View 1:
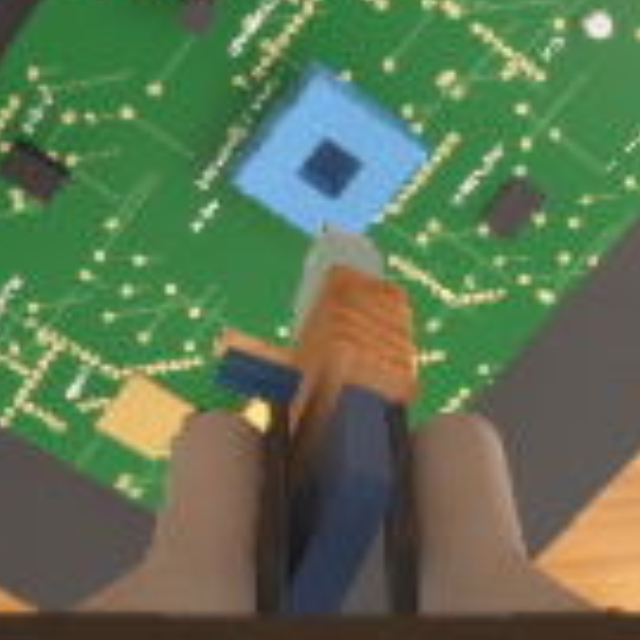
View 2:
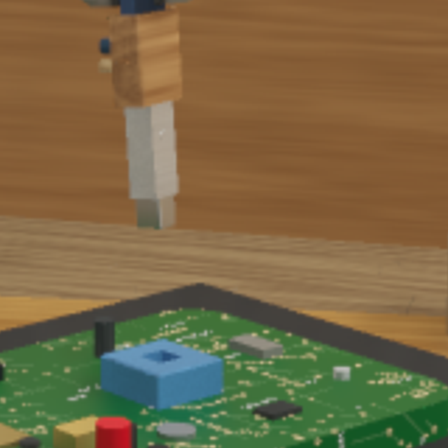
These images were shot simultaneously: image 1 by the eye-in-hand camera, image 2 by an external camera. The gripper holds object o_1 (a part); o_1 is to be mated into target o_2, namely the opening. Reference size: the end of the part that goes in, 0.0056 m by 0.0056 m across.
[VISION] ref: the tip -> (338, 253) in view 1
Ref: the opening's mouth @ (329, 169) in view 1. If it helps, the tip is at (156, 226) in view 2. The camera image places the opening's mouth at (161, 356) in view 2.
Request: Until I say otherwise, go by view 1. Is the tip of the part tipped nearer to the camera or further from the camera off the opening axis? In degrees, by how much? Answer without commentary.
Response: 5 degrees further
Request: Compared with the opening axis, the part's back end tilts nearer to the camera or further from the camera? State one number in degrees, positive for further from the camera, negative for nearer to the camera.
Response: -5
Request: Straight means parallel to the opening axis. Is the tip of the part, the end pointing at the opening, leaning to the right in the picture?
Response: Yes
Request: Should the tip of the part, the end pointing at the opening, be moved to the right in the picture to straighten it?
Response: No
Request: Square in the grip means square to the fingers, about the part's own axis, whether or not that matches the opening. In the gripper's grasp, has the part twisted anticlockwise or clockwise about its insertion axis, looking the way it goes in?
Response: Clockwise
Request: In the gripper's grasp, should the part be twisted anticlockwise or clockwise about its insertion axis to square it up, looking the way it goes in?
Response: Anticlockwise
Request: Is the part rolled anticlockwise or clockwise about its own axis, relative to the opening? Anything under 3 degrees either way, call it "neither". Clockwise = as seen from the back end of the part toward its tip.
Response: anticlockwise
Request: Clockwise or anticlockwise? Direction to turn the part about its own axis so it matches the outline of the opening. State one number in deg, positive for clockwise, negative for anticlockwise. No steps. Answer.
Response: +15
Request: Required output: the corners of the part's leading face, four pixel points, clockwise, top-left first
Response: (322, 219), (374, 239), (353, 288), (301, 268)
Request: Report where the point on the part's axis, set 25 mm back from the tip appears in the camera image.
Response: (338, 354)
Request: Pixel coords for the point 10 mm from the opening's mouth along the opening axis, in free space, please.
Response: (335, 200)
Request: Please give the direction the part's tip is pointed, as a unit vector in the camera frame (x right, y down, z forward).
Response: [0.00, -0.48, 0.88]
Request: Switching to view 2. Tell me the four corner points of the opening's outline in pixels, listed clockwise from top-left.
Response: (139, 355), (162, 350), (183, 357), (160, 363)
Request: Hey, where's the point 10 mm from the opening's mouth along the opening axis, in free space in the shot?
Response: (161, 307)
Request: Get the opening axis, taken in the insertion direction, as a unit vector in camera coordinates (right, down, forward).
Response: [0.05, 0.98, 0.21]
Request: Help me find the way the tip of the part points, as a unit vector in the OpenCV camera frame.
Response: [0.09, 0.99, 0.11]
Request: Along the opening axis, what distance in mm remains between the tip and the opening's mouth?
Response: 26.3 mm
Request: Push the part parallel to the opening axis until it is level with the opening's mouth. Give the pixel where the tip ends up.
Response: (156, 355)
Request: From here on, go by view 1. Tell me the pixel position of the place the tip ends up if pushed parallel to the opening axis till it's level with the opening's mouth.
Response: (321, 164)
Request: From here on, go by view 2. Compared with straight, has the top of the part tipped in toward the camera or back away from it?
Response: It has tipped 5 degrees back away from the camera.
